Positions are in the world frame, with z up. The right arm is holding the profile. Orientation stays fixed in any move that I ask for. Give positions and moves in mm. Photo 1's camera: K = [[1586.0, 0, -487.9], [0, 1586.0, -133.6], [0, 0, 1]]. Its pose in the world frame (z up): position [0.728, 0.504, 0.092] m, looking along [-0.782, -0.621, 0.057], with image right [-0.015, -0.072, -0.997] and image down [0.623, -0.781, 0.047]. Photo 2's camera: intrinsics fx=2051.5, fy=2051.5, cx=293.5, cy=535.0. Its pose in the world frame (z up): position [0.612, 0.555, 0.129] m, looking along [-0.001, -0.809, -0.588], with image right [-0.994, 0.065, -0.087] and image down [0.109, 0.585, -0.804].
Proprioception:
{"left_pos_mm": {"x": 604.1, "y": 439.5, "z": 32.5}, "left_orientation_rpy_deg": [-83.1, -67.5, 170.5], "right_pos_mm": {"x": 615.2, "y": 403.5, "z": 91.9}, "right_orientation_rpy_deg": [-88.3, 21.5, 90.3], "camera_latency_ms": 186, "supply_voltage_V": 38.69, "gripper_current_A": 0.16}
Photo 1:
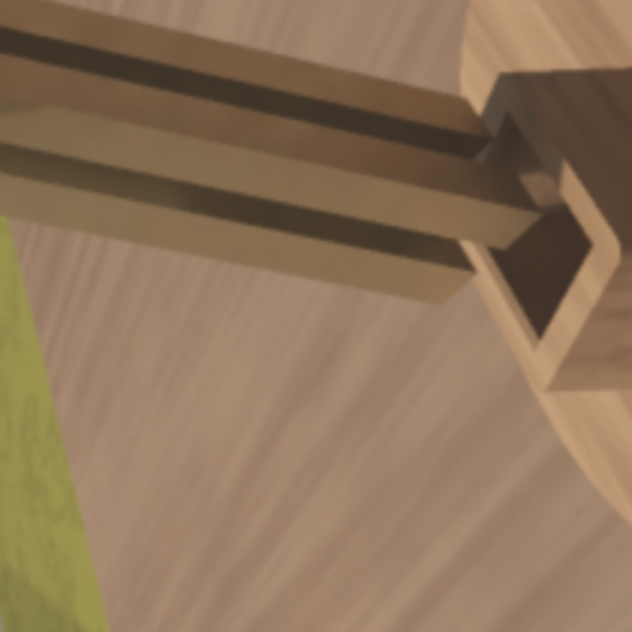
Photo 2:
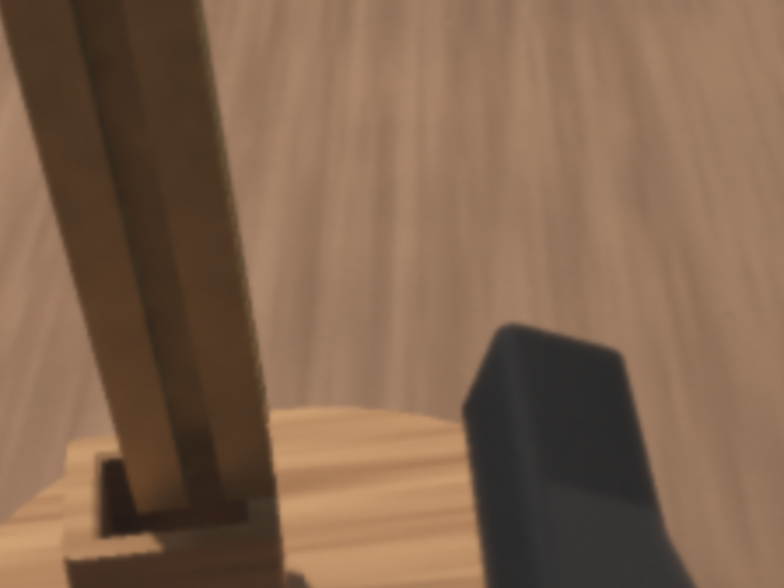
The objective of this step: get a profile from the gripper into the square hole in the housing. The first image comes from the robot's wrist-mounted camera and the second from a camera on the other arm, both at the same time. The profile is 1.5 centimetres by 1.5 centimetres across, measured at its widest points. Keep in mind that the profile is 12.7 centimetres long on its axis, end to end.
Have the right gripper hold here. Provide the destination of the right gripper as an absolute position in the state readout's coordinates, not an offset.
{"x": 615.2, "y": 403.5, "z": 91.9}
